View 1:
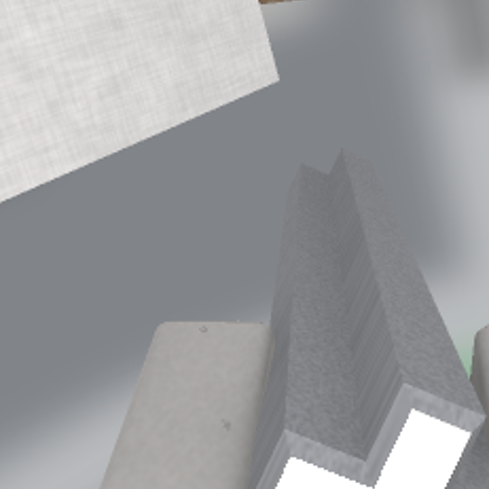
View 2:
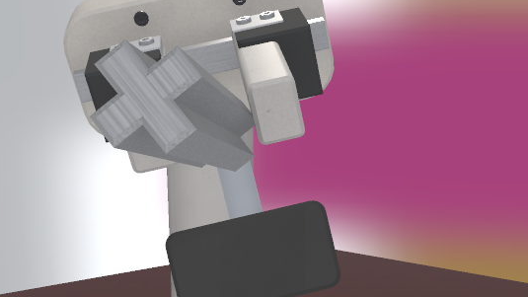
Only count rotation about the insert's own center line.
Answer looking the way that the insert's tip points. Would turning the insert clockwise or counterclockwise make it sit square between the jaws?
Counterclockwise
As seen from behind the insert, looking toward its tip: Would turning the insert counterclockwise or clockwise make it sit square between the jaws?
Counterclockwise
